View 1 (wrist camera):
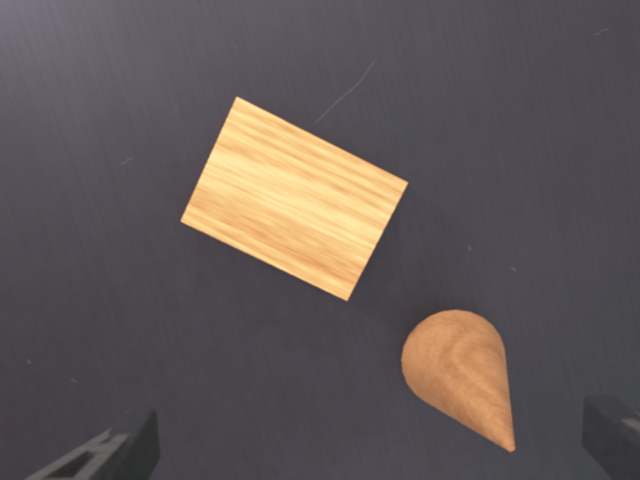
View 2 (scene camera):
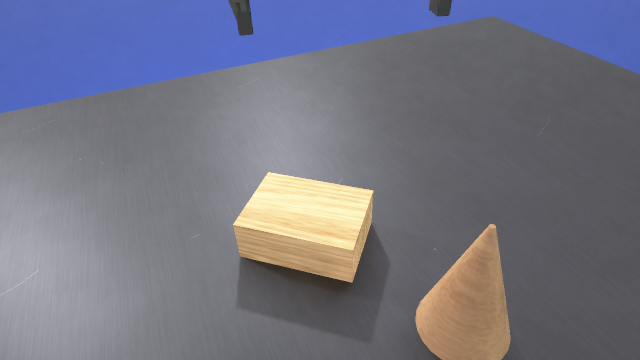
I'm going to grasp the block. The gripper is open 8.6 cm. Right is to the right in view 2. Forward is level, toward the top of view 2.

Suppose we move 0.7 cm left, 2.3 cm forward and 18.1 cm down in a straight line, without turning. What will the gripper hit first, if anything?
The block
